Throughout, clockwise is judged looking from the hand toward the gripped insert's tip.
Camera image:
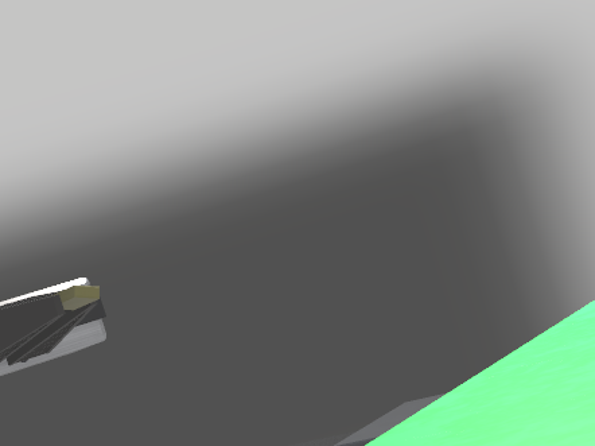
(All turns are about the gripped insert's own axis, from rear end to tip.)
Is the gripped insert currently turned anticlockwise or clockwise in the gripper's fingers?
anticlockwise
